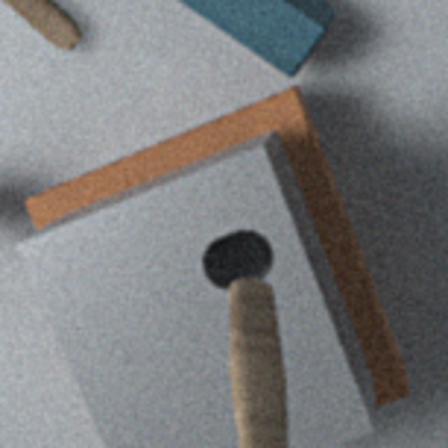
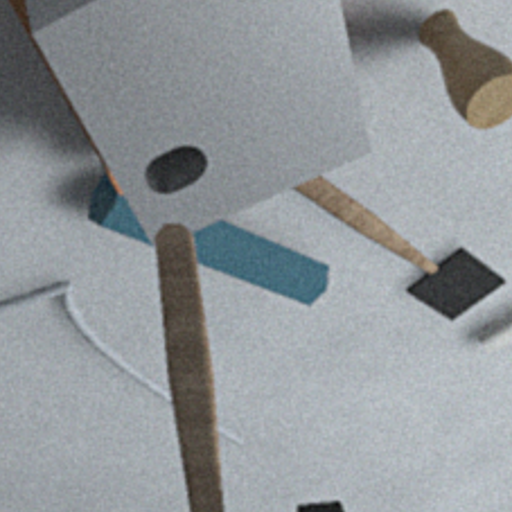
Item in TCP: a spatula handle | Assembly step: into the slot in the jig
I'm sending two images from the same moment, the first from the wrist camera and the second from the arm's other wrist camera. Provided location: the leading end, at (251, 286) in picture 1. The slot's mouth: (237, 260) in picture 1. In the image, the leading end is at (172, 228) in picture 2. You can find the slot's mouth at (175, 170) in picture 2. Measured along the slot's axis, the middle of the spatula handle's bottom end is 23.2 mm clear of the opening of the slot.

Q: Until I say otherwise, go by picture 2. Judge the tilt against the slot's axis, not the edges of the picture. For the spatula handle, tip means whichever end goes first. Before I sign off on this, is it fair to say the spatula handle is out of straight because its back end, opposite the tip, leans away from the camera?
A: No
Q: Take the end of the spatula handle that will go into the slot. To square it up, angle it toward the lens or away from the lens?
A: Toward the lens
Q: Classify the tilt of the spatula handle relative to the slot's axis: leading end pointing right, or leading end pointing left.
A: right
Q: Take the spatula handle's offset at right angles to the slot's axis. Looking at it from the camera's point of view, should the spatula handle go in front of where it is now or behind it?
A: behind
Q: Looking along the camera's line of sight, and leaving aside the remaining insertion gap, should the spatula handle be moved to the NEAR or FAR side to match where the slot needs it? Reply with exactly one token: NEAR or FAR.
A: FAR
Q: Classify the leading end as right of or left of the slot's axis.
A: left
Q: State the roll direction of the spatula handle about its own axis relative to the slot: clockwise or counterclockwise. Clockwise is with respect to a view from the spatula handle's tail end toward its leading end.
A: clockwise
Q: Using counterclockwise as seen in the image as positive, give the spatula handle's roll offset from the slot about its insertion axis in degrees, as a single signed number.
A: -26
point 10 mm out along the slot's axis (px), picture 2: (183, 193)
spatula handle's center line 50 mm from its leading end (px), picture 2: (190, 371)
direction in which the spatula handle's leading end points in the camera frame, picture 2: [-0.04, -0.75, 0.67]
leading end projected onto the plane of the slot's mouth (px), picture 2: (155, 171)
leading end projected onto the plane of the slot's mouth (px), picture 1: (261, 262)
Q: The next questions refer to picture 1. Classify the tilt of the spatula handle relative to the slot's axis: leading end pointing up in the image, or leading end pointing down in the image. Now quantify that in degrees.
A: up, 5°
